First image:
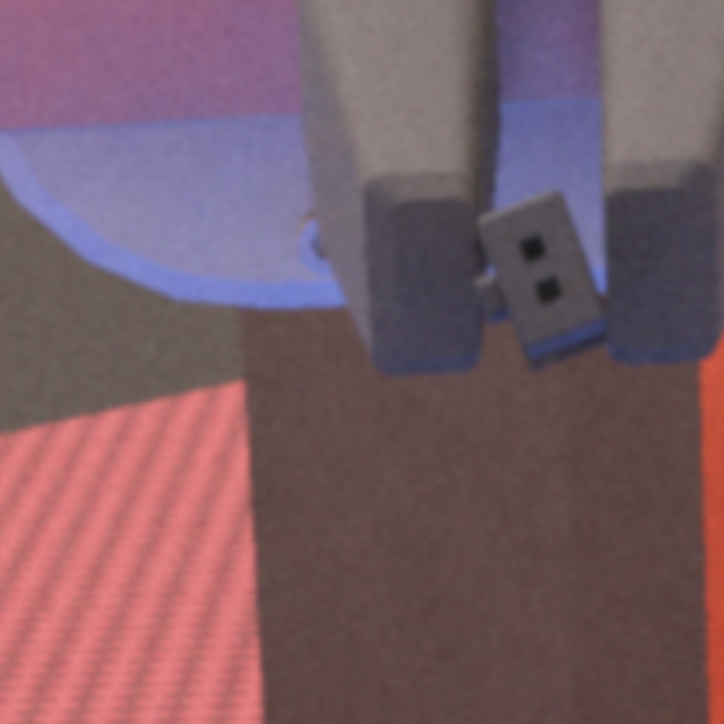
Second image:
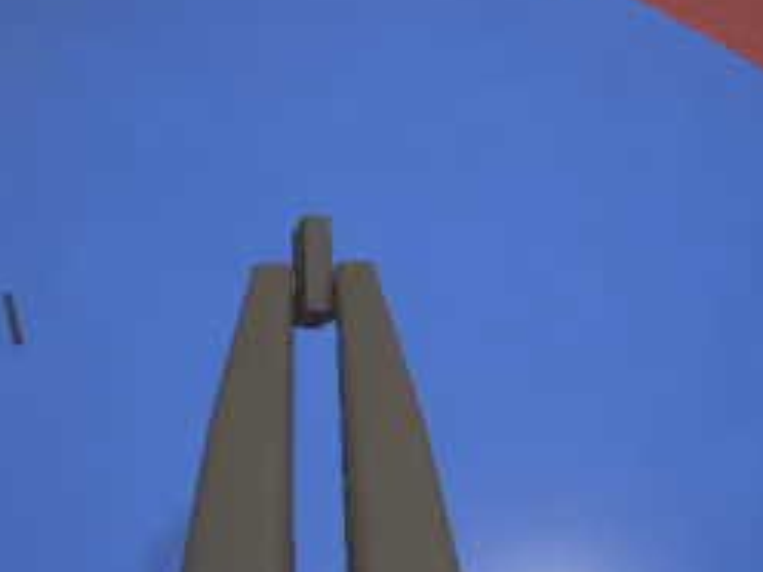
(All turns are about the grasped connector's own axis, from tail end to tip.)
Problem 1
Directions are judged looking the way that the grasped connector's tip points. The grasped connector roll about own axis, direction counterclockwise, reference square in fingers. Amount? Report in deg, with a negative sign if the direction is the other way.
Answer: -19
